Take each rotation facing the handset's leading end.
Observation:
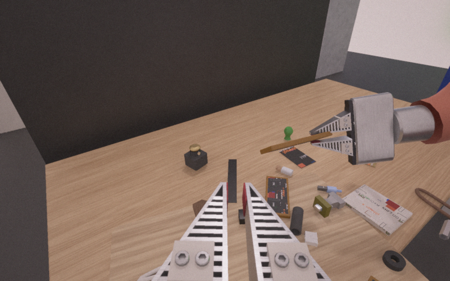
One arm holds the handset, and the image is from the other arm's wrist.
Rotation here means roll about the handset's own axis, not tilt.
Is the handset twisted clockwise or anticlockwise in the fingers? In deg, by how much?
19.7 degrees anticlockwise

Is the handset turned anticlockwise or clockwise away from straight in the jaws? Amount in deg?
19.7 degrees anticlockwise
